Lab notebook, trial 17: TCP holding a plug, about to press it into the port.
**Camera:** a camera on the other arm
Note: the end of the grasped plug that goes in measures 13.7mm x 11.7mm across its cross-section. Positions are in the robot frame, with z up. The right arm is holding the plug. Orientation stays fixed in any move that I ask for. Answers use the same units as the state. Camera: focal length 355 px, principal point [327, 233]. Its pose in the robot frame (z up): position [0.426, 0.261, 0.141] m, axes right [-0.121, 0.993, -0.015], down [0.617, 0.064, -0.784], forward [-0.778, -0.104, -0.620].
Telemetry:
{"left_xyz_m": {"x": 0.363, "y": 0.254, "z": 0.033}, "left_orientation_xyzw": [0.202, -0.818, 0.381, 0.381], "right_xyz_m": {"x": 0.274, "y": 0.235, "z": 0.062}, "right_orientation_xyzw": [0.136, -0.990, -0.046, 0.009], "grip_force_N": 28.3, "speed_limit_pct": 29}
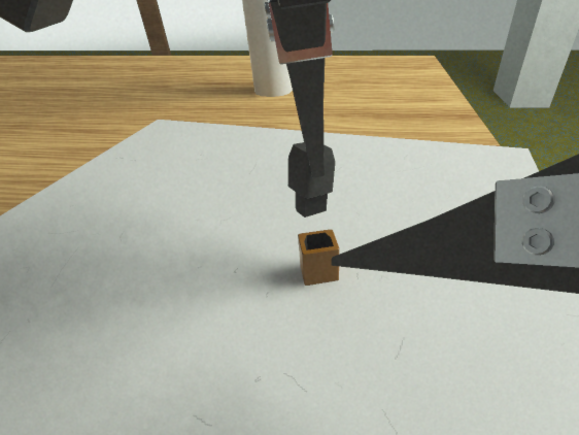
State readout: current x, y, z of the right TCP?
{"x": 0.274, "y": 0.235, "z": 0.062}
